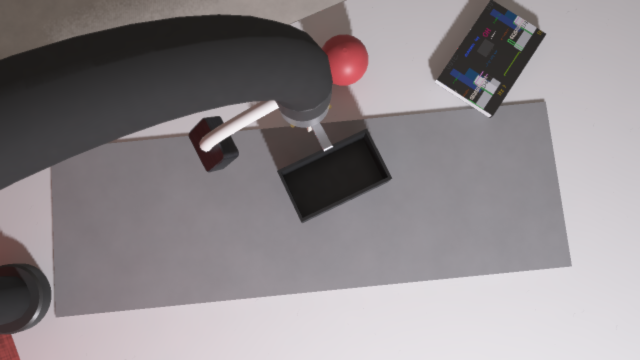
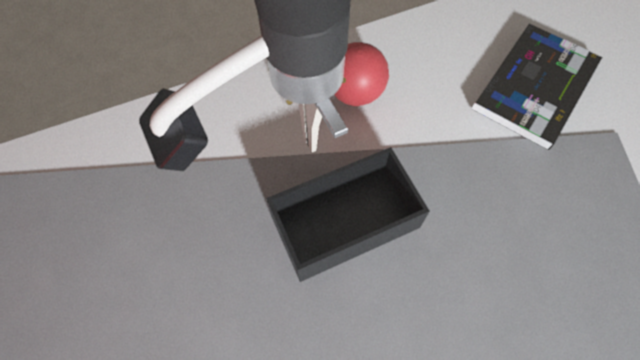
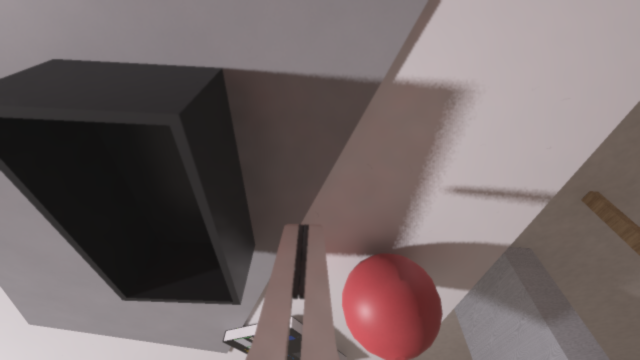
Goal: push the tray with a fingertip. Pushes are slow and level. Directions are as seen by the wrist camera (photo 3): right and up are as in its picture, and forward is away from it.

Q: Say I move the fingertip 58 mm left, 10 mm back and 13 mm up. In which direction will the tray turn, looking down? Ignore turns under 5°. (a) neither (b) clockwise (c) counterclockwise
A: c

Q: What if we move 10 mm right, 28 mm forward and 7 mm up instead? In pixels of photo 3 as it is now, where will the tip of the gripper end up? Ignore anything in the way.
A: (323, 206)

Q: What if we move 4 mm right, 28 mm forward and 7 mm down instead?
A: (313, 229)

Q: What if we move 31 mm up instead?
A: (304, 162)

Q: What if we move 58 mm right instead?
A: (423, 226)

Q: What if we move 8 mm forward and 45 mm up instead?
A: (305, 135)

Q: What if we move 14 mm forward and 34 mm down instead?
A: (305, 286)
